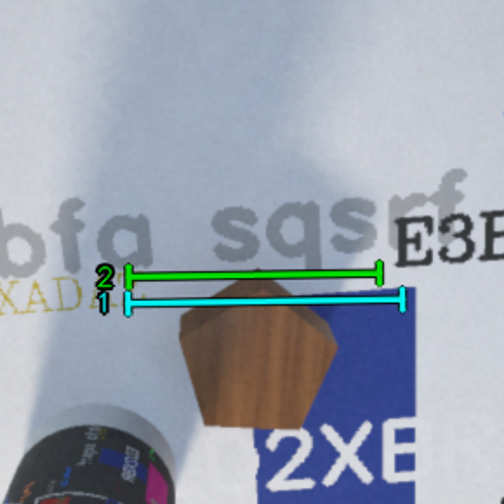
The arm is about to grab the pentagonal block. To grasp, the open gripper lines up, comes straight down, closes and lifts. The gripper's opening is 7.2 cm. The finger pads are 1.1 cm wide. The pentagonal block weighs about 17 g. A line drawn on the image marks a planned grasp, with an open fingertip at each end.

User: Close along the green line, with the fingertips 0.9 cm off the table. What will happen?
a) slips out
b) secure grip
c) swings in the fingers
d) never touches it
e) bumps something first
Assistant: a
